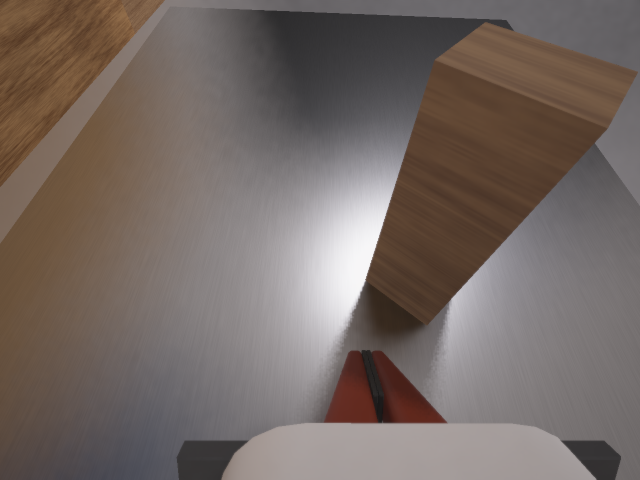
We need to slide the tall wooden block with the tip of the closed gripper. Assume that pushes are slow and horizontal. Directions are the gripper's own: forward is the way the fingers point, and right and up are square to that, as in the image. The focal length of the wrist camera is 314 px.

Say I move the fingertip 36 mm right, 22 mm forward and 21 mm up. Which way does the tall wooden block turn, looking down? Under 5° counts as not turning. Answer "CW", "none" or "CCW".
CCW

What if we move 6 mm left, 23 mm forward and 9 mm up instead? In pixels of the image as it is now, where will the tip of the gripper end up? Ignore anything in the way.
(347, 319)

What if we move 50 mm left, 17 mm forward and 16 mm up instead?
(256, 310)

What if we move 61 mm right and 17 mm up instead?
(506, 327)

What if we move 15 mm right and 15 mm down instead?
(396, 391)

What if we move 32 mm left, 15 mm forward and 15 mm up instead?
(294, 314)

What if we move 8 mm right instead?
(384, 362)

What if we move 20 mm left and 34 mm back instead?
(321, 423)
